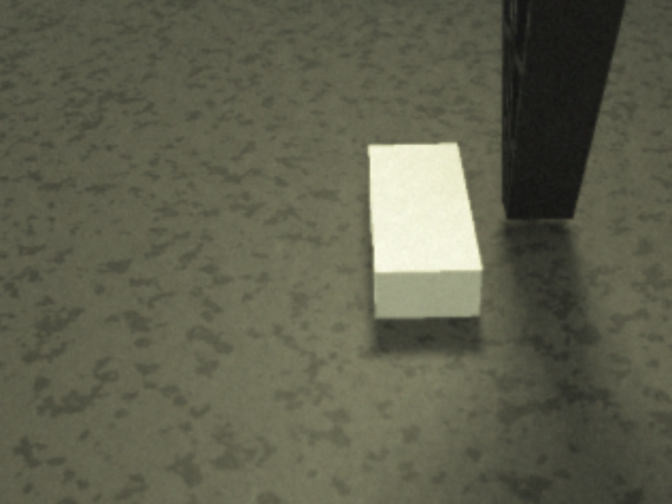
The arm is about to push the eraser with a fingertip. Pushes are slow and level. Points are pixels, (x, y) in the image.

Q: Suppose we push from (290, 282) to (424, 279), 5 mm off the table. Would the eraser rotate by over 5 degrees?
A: Yes.
